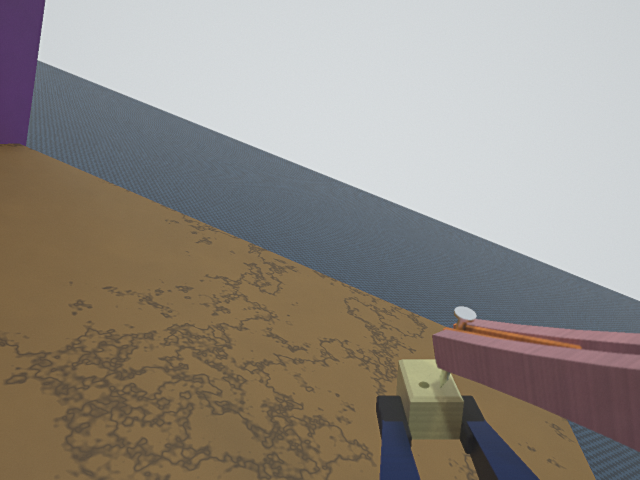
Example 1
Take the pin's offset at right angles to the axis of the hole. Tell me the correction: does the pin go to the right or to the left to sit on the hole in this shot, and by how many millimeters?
To the left, 5.3 millimeters
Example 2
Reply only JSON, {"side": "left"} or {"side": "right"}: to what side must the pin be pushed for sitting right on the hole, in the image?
{"side": "left"}
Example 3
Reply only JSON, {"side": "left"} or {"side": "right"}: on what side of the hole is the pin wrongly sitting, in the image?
{"side": "right"}
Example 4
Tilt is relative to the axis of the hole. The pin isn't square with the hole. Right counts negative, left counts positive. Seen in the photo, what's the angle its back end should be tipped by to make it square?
9°
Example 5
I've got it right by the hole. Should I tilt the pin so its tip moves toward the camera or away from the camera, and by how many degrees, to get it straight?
Tip toward the camera, 8°
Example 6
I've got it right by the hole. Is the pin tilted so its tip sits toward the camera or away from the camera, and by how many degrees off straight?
Tip away from the camera, 8°
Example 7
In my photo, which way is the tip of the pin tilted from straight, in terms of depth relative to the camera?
Away from the camera
